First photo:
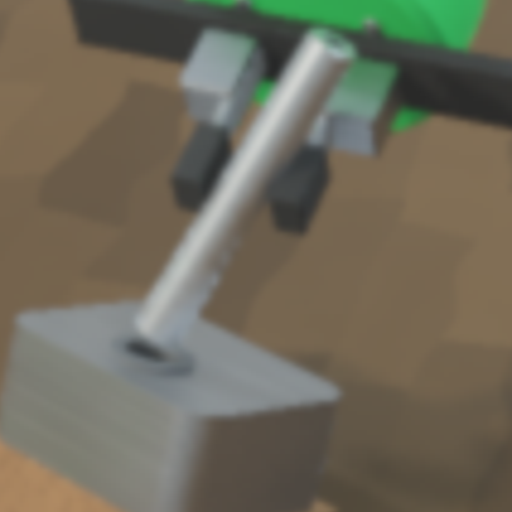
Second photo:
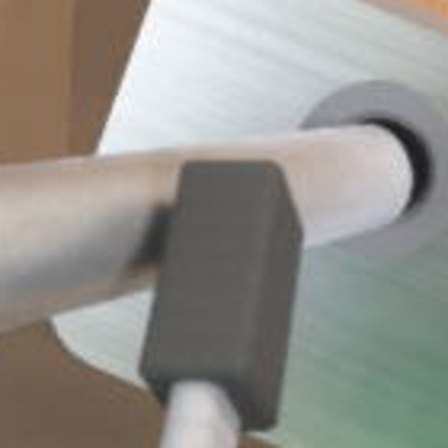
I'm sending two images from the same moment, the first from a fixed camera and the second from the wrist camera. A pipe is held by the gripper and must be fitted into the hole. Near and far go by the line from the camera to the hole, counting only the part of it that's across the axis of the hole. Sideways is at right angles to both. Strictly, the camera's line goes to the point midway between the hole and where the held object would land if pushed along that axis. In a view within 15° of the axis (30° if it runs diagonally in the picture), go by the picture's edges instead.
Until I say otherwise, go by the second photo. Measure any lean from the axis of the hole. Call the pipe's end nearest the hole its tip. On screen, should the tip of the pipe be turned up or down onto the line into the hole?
up
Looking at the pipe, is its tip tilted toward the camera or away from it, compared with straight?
toward
